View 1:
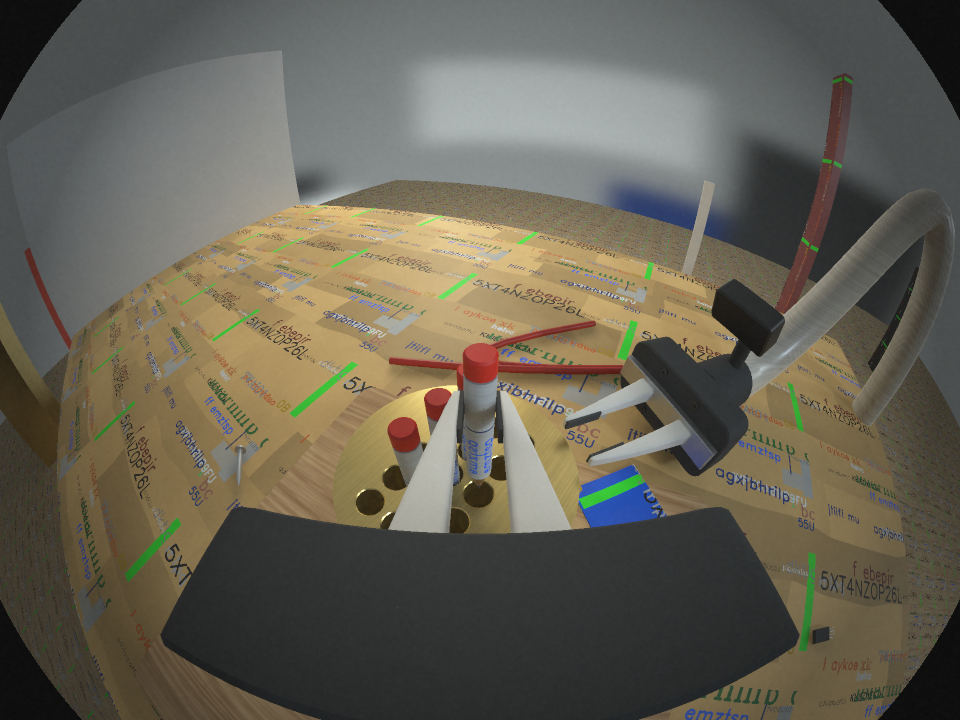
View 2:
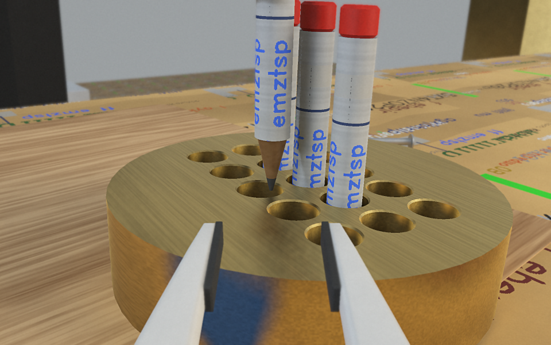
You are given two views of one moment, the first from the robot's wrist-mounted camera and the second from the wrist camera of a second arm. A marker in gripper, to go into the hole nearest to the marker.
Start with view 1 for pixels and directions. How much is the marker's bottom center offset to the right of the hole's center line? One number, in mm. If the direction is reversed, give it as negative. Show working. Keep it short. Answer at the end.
Bottom at (478, 486), hole at (478, 493)
Gap along the axis ≈ 0.2 mm
Pushed straight in, it lands at (478, 487)
Its miss has a component of 0.3 px to the right
Scale that way ≈ 1.82 px/mm
Offset = 0.3 / 1.82 = 0.2 mm
Final answer: +0.2
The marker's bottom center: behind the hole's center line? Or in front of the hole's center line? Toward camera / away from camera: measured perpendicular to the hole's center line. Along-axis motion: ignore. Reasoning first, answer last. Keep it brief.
View 1: bottom at (478, 486), hole at (478, 493)
View 2: bottom at (271, 190), hole at (260, 188)
Let g be the gap along the axis, d the offset away from view 1's camera, and s the offset to the right in view 1
s ≈ 0.2 mm
In view 1 it looks 3.9 mm out along the axis: 0.45 g + 0.89 d = 3.9
In view 2 it looks -0.4 mm out along the axis: 0.93 g - 0.12 d - 0.33 s = -0.4
Solving: g = 0.2 mm, d = 4.3 mm
Final answer: Behind
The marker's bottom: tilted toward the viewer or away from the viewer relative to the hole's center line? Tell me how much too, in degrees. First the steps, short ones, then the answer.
If it were straight, the marker would be seen about 28° from end-on
It's seen about 27° from end-on
Its tail end leans 28 - 27 = 1° toward the viewer, so its bottom points away from the viewer
Final answer: 1 degree away
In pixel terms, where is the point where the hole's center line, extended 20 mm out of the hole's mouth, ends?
(478, 476)
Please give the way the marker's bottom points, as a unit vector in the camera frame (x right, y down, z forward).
[-0.01, 0.76, 0.65]
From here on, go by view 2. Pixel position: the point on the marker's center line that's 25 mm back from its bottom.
(272, 122)
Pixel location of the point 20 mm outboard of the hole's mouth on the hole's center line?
(261, 134)
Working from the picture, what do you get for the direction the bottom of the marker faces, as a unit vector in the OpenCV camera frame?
[-0.02, 0.94, 0.33]
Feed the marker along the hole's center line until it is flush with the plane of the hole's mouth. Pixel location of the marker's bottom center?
(271, 190)
